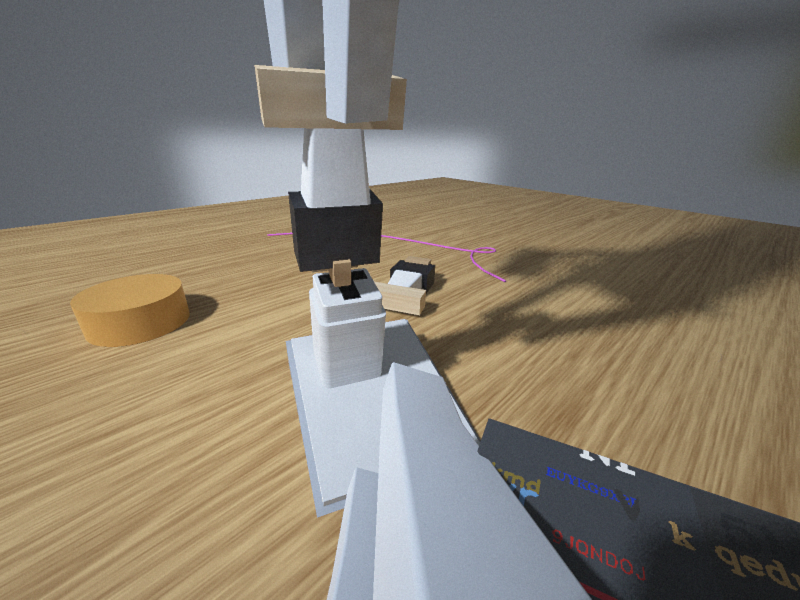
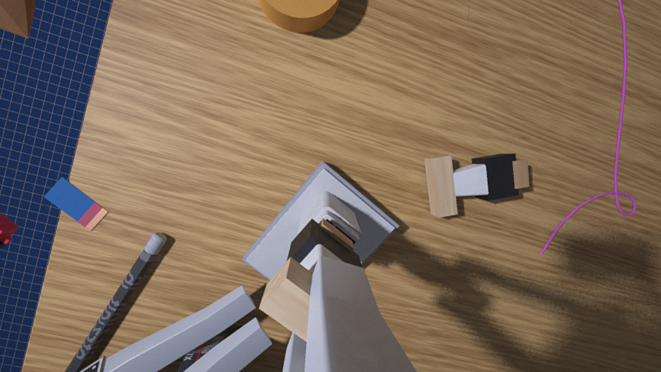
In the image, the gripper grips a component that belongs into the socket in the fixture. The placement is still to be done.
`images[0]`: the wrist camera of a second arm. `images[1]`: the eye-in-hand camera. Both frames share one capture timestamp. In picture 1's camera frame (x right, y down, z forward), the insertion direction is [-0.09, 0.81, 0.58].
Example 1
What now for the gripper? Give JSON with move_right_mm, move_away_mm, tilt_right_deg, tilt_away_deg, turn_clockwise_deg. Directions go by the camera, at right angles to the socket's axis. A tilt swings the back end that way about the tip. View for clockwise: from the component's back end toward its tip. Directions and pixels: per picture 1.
{"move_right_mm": 3.9, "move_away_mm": -0.1, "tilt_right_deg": 0, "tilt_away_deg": 0, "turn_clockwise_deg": 0}
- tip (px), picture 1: (337, 273)
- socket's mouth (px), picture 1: (346, 285)
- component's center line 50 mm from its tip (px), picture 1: (334, 144)
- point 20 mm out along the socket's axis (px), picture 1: (346, 242)
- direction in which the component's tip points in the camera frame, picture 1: [-0.08, 0.81, 0.58]
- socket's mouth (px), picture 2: (329, 244)
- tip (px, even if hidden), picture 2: (325, 242)
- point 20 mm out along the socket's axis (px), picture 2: (330, 260)
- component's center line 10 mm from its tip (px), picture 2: (325, 250)
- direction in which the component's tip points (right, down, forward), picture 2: [-0.02, -0.23, 0.97]
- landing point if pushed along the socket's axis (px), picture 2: (325, 238)
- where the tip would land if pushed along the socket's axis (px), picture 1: (337, 285)
